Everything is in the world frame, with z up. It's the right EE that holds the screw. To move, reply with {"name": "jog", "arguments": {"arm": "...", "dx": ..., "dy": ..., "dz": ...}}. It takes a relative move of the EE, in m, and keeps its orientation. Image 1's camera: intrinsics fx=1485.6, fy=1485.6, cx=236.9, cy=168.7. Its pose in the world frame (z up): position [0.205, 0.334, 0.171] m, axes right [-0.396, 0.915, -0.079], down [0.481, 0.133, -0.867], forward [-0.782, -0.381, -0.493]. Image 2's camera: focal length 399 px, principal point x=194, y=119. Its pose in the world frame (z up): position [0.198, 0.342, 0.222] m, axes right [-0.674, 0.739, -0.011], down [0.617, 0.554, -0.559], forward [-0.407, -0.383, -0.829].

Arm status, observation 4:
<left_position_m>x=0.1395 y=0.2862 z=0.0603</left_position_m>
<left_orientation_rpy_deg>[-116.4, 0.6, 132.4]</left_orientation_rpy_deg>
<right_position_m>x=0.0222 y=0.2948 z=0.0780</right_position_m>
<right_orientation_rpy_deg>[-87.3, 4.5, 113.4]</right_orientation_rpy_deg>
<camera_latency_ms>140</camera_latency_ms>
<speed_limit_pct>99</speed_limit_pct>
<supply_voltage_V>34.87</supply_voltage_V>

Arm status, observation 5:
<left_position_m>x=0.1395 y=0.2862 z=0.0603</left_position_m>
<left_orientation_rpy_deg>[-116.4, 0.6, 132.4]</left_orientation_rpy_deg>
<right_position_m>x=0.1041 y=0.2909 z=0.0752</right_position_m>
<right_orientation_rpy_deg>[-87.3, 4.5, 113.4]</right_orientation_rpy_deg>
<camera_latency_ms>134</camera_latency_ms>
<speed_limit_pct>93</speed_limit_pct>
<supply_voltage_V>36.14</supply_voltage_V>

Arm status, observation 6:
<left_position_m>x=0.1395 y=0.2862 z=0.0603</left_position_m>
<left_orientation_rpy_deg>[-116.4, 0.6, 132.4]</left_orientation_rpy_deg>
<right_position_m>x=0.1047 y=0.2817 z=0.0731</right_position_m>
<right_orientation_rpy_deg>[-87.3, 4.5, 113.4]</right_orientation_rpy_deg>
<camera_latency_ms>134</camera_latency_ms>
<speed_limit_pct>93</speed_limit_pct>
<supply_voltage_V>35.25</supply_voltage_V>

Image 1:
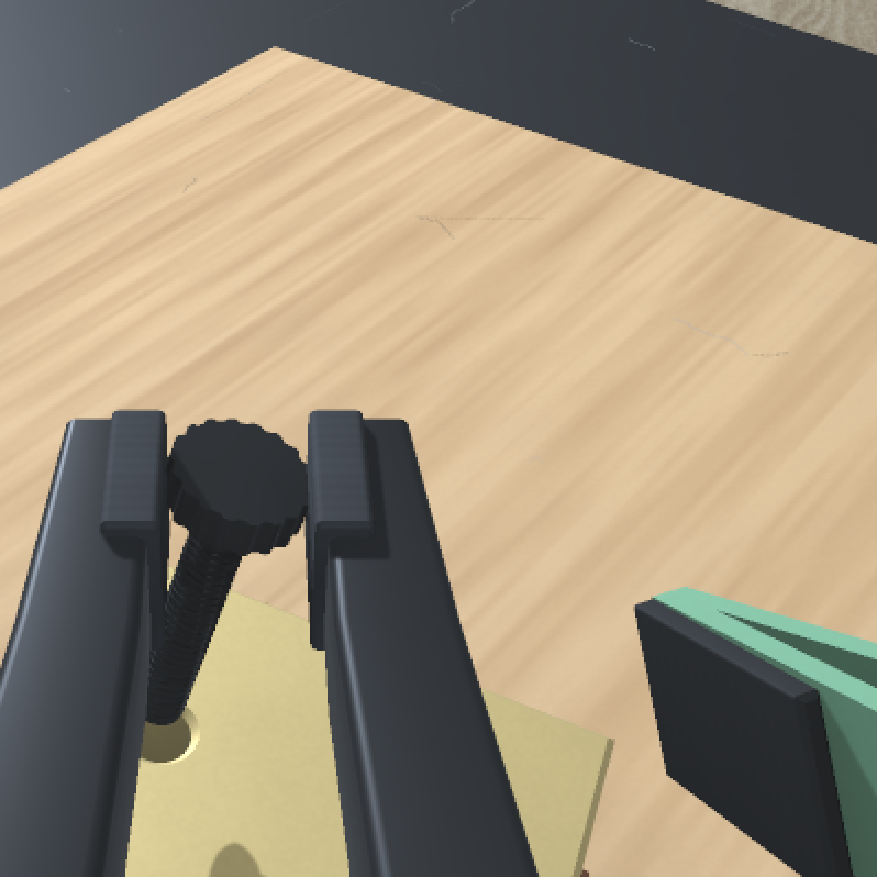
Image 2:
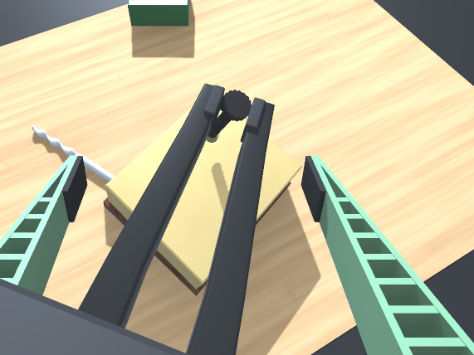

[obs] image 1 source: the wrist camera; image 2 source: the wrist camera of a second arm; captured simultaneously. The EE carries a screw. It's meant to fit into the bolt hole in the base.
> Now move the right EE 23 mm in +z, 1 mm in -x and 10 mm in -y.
{"name": "jog", "arguments": {"arm": "right", "dx": -0.0010, "dy": -0.0100, "dz": 0.0230}}
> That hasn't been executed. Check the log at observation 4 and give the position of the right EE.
x=0.0222 y=0.2948 z=0.0780
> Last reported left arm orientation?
[-116.4, 0.6, 132.4]
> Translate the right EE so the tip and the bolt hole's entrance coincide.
{"name": "jog", "arguments": {"arm": "right", "dx": -0.0016, "dy": -0.0011, "dz": -0.0066}}
